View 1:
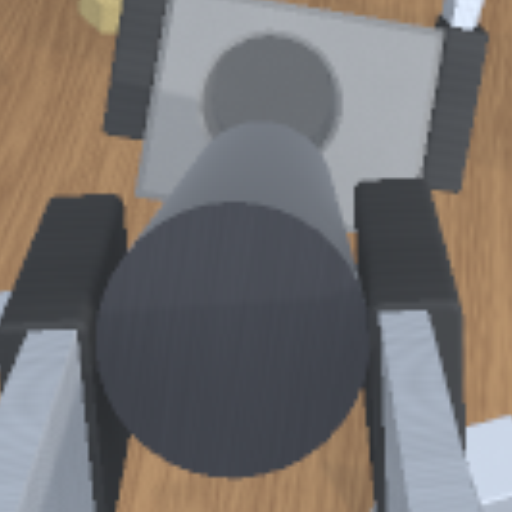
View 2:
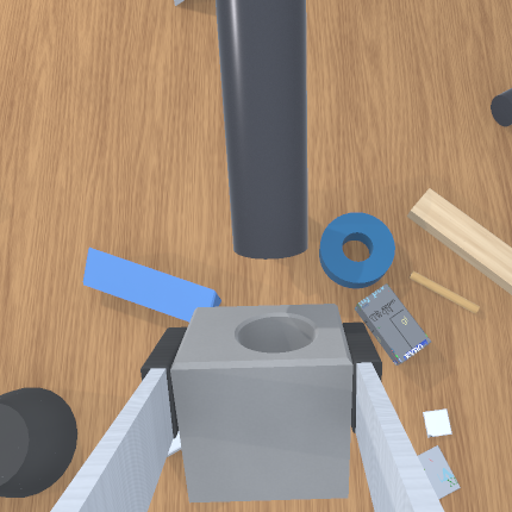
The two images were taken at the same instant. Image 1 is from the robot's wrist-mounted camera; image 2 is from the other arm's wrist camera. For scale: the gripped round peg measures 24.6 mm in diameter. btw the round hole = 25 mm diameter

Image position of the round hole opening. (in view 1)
(269, 103)
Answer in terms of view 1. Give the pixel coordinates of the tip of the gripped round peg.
(260, 194)
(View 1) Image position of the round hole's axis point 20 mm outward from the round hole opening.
(267, 109)
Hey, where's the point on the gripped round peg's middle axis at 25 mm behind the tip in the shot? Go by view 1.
(257, 213)
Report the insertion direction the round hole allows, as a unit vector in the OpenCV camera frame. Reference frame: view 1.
[-0.03, -0.01, 1.00]
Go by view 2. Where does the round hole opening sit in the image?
(276, 331)
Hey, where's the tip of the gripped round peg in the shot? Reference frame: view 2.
(270, 246)
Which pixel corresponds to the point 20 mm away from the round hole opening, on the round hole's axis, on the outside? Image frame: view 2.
(274, 272)
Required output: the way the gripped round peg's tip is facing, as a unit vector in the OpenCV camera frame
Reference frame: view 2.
[0.02, 0.92, 0.38]
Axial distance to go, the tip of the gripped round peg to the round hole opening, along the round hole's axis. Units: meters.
0.0237 m
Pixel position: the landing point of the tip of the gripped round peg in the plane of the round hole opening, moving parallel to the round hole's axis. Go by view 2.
(273, 311)
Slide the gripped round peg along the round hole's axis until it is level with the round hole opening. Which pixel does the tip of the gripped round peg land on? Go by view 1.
(263, 180)
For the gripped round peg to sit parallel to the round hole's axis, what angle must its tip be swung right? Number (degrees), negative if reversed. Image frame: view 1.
0
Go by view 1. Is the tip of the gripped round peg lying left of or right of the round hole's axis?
Left
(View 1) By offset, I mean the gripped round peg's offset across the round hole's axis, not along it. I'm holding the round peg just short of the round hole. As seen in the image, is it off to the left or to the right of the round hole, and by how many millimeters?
To the left, 1.1 mm
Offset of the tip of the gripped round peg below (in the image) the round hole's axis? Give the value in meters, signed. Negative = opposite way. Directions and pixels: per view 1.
+0.0141
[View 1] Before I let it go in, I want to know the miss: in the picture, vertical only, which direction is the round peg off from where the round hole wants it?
Down
